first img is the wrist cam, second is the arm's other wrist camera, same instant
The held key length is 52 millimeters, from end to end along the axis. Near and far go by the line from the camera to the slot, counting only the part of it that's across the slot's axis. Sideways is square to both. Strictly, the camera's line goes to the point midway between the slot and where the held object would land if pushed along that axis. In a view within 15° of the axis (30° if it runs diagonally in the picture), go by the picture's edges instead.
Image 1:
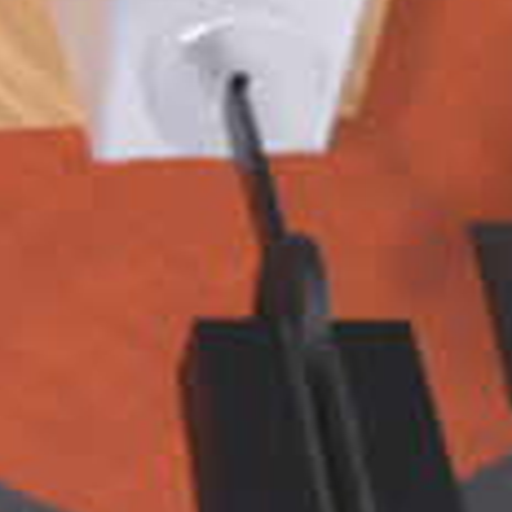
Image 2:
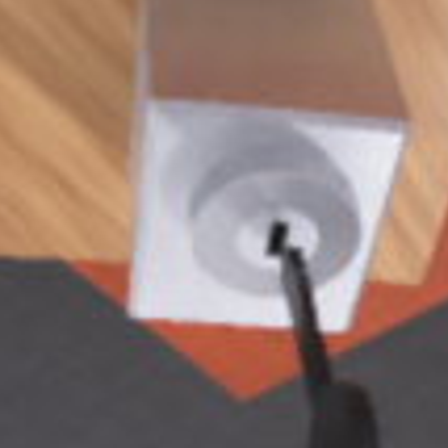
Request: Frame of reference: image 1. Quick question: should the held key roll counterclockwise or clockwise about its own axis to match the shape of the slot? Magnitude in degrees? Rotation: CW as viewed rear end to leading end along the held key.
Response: Hard to tell from this view: somewhere between 23° clockwise and 7° counterclockwise. I'd look again from closer, or from another side.
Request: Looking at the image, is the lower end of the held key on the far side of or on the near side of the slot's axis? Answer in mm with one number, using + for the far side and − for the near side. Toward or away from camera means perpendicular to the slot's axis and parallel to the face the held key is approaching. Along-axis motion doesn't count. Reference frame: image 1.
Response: -1.3
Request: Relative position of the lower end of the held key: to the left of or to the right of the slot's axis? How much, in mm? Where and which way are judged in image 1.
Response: 1.2 mm left
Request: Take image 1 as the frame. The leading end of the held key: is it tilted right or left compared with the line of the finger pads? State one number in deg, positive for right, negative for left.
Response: 0
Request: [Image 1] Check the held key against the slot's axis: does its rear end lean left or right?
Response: left
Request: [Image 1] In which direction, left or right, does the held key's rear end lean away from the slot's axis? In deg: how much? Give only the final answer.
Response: 5° left
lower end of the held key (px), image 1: [230, 95]
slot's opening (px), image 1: [237, 91]
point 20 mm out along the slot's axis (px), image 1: [277, 181]
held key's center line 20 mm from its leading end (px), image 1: [257, 191]
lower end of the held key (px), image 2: [287, 250]
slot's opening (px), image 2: [277, 239]
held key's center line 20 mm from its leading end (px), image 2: [312, 343]
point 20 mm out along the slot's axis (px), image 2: [288, 334]
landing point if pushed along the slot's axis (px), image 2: [286, 243]
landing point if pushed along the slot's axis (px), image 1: [227, 88]
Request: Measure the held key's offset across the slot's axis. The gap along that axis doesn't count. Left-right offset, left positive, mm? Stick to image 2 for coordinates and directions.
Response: -1.4 mm
